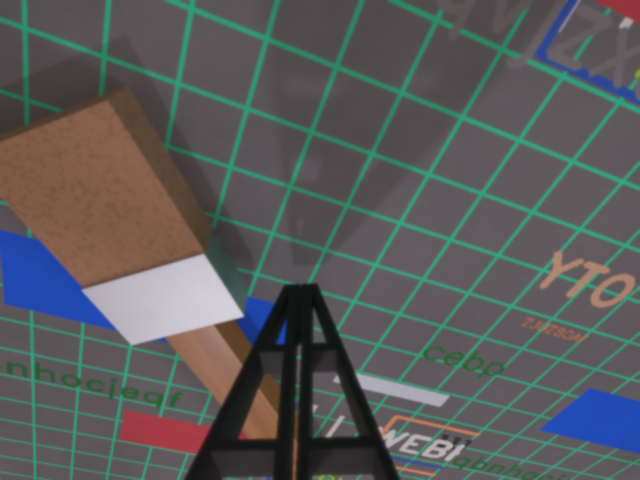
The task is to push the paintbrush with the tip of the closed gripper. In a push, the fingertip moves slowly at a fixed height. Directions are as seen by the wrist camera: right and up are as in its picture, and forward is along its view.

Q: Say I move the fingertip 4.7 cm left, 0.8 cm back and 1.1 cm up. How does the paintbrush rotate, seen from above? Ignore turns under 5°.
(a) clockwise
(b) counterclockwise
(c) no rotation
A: b

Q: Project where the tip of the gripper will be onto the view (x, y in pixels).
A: (139, 256)
